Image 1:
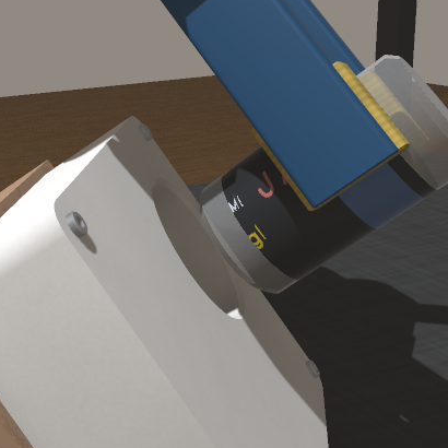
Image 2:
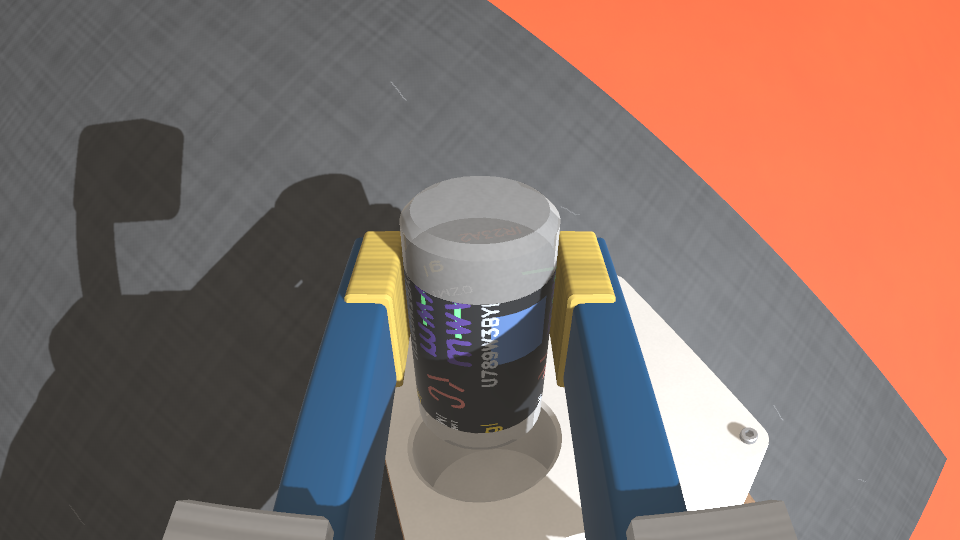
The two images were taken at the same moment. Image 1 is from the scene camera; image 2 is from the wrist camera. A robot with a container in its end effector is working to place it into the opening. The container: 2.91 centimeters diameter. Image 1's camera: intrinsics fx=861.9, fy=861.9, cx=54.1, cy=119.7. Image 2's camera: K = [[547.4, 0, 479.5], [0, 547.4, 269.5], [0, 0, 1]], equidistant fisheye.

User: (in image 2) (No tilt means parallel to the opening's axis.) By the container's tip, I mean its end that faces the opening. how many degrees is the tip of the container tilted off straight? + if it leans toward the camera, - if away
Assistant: -4°

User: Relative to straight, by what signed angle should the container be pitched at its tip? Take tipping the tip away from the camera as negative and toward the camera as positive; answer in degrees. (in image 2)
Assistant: +4°

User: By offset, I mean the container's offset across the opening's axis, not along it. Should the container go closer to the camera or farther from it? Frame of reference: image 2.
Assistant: Closer

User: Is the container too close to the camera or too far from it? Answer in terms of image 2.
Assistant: Too far

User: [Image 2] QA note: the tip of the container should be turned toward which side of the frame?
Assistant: Right
